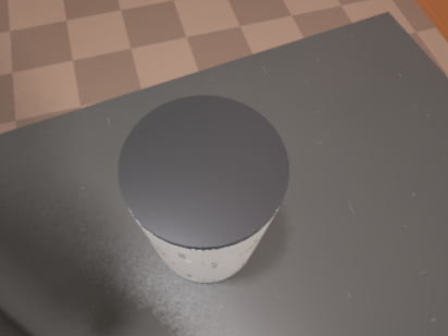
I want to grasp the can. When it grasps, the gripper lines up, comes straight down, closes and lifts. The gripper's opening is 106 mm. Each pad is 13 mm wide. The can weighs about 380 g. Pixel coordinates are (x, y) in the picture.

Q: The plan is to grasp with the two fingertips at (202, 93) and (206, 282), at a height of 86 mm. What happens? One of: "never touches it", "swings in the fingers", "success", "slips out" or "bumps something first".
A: success
